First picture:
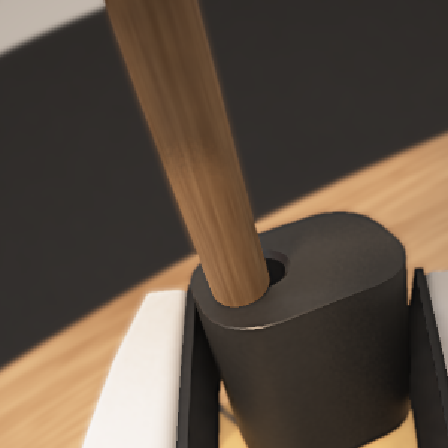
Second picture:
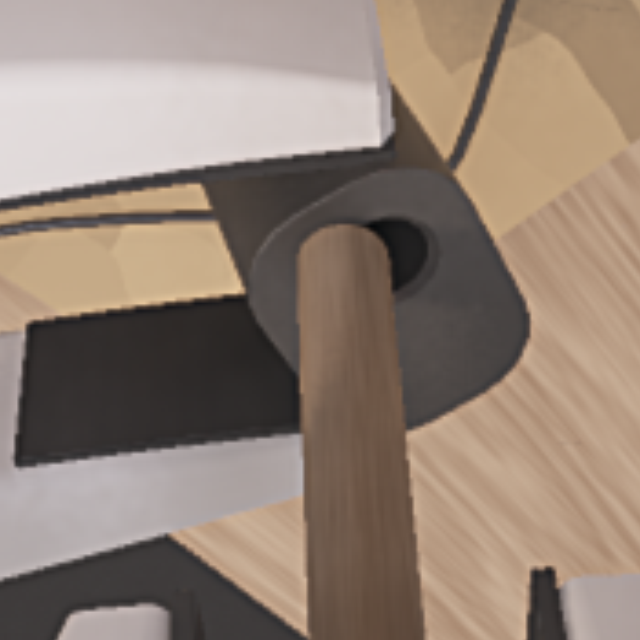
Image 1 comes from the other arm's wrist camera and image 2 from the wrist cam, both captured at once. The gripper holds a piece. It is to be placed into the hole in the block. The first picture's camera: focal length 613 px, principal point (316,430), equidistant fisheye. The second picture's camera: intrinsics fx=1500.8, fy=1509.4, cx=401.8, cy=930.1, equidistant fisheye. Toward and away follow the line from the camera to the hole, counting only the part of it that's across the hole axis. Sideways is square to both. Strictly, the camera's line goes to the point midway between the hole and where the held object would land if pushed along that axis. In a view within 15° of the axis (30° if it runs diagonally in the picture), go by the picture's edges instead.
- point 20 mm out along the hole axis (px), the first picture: (216,105)
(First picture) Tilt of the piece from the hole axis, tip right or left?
right
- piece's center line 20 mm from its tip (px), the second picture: (354,445)
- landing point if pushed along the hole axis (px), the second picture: (339,255)
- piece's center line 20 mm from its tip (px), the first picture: (192,135)
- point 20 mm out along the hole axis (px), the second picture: (476,429)
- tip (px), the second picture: (342,261)
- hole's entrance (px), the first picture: (255,269)
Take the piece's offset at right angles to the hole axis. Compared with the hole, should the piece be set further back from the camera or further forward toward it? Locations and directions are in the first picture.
Further back
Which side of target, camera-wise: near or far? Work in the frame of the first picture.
Near.
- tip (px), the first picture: (240,283)
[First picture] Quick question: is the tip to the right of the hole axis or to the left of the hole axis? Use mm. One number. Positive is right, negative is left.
-2
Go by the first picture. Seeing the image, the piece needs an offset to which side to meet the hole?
The right
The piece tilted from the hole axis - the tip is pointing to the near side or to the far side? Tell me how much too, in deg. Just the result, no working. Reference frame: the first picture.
far side, 13 degrees
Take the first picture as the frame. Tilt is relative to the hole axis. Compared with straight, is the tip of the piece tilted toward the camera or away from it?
The tip is tilted 13° away from the camera.
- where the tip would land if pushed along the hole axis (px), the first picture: (241,289)
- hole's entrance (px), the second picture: (387,261)
